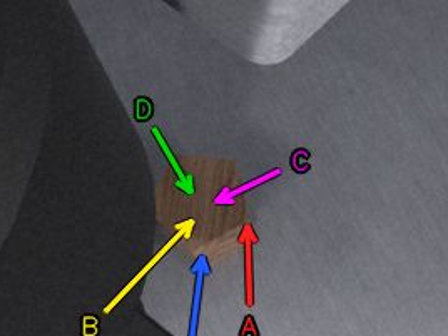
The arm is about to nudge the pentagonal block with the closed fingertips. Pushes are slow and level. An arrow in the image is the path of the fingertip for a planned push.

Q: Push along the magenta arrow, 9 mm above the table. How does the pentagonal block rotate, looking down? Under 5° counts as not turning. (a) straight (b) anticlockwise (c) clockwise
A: b
